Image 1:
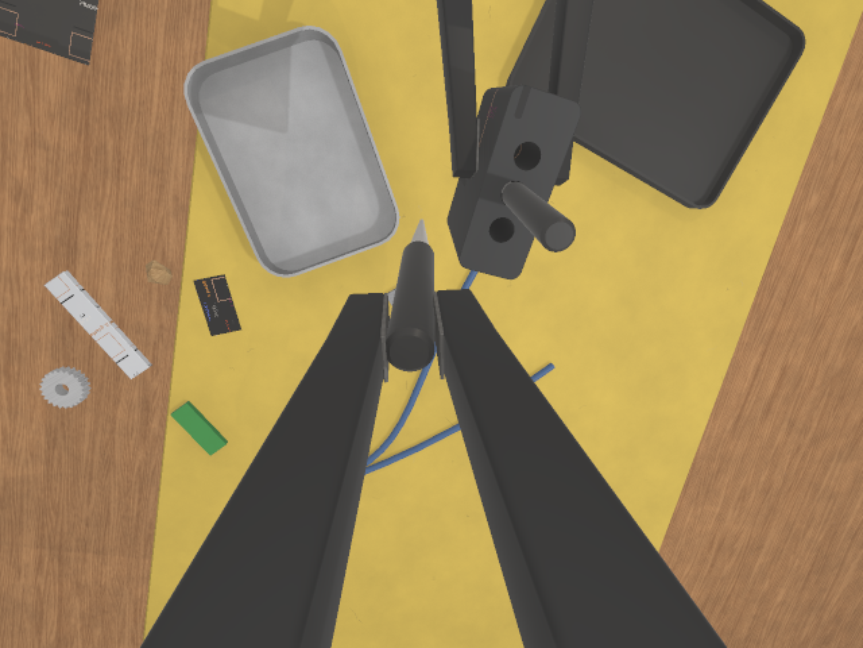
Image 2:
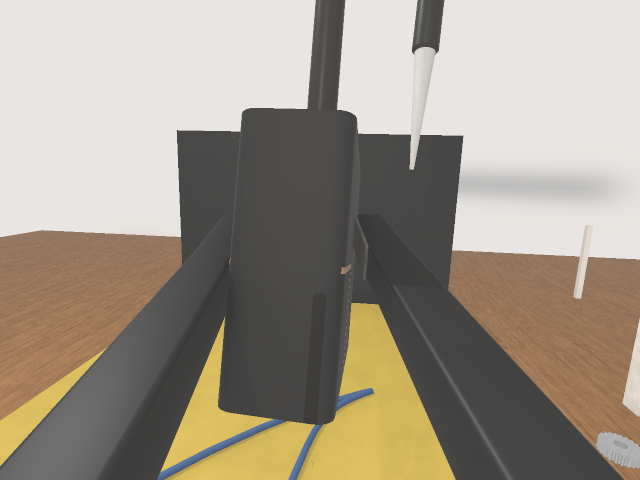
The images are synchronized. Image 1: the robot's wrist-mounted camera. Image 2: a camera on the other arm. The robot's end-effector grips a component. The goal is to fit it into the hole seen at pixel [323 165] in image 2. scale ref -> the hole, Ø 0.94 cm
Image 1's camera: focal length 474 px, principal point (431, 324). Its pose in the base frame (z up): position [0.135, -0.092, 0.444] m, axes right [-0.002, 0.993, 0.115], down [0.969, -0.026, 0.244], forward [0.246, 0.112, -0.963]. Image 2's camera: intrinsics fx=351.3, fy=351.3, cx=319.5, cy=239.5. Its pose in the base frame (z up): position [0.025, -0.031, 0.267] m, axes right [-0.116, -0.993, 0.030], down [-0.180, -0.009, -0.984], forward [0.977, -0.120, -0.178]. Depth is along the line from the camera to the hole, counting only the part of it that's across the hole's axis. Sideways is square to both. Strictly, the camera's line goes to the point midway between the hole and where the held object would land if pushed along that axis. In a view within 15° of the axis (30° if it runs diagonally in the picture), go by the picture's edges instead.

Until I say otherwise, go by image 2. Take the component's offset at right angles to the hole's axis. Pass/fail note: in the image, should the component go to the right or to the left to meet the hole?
To the left
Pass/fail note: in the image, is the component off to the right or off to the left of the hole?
Off to the right
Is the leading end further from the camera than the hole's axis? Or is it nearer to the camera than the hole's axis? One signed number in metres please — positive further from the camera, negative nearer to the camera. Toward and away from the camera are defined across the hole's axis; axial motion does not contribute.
+0.004
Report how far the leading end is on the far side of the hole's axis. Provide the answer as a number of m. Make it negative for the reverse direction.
+0.004
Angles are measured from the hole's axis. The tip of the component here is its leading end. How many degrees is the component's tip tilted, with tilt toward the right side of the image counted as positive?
-2.5°
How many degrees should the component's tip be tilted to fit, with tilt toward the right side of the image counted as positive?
2.5°
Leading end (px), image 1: (421, 220)
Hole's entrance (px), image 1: (501, 230)
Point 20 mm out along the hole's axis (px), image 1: (512, 245)
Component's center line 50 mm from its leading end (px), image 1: (417, 266)
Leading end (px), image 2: (411, 169)
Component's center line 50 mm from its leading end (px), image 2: (427, 26)
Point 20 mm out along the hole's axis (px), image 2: (328, 106)
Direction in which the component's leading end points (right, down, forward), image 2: [-0.12, 0.99, -0.04]
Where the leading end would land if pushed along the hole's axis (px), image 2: (411, 172)
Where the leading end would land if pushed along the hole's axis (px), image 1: (421, 220)
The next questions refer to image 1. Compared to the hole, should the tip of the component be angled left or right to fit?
Left.
